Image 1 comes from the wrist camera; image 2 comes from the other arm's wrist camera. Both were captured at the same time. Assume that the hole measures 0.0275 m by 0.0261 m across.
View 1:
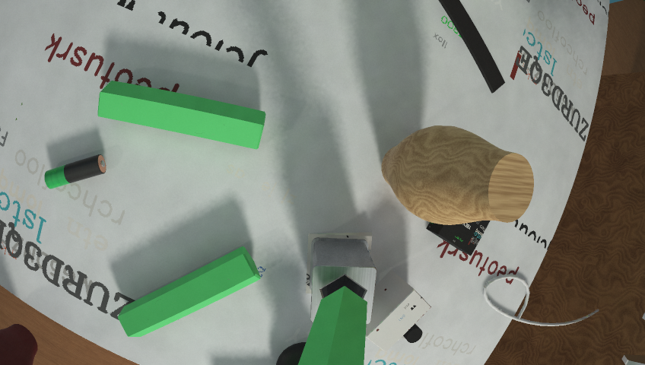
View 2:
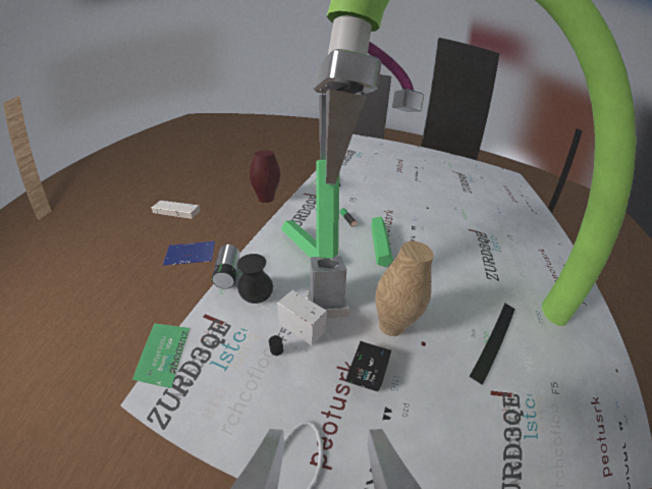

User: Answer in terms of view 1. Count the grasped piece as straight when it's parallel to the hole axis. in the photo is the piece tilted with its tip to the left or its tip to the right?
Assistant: right
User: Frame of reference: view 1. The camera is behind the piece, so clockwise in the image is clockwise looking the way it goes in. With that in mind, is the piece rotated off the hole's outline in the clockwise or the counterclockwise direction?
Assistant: It's rotated off in the counterclockwise direction.
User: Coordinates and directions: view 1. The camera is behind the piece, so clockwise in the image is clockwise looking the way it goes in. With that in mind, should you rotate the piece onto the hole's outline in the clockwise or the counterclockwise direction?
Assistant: Rotate it in the clockwise direction.
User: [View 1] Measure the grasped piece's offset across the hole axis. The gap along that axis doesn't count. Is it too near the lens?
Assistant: No
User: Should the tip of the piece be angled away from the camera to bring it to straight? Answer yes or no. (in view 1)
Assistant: no
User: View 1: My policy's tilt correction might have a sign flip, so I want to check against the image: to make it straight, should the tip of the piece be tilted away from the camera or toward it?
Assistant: The tip should be tilted toward the camera.
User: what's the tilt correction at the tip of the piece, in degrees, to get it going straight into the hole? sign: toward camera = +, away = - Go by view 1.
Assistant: +2°
